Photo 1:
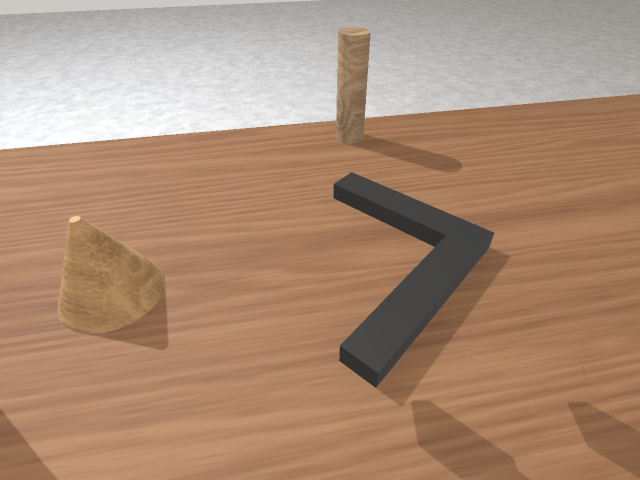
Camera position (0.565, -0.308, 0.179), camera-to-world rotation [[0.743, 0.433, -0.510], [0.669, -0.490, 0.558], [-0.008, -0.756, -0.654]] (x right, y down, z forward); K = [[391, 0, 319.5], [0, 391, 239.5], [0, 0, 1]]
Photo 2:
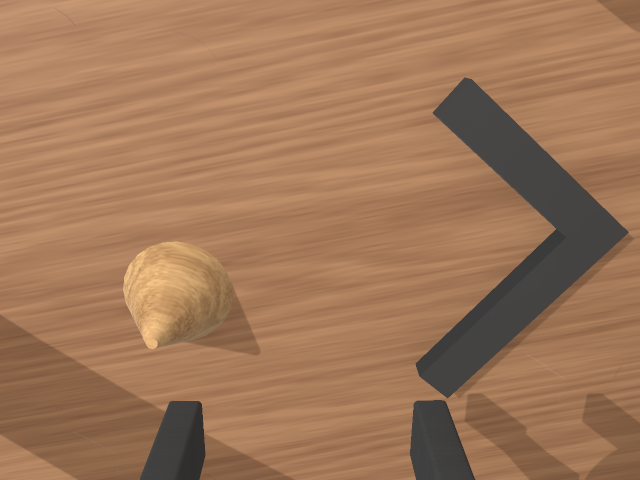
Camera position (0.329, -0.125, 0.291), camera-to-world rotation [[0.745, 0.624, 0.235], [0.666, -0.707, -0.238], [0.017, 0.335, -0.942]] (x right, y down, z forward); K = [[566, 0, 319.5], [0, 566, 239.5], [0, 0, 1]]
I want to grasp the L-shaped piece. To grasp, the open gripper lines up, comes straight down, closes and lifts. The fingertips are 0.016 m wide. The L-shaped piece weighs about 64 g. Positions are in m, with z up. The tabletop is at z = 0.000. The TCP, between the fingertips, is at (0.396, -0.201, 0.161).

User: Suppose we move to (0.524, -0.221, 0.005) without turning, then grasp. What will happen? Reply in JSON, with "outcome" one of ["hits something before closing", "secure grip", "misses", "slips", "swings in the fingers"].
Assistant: {"outcome": "slips"}

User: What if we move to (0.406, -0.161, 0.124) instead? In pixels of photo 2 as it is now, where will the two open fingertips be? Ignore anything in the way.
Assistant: (325, 294) and (500, 295)

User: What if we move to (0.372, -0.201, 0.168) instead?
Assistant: (125, 395) and (350, 395)

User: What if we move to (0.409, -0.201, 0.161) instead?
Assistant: (240, 454) and (444, 453)
